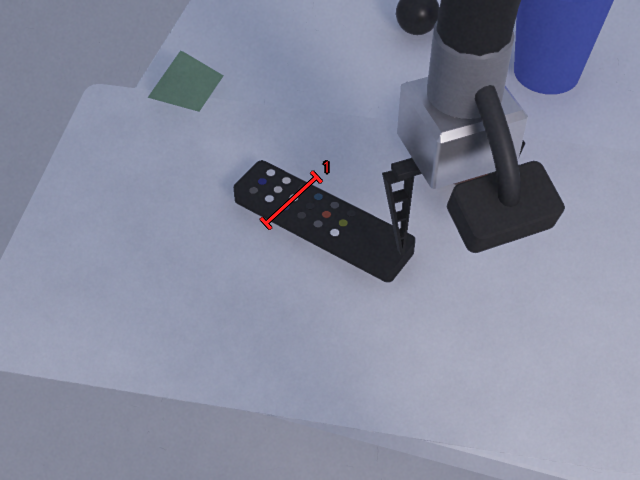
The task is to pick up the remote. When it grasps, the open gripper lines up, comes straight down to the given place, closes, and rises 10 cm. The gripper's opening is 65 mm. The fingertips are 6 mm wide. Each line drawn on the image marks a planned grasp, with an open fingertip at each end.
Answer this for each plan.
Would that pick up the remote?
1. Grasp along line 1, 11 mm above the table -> Yes.
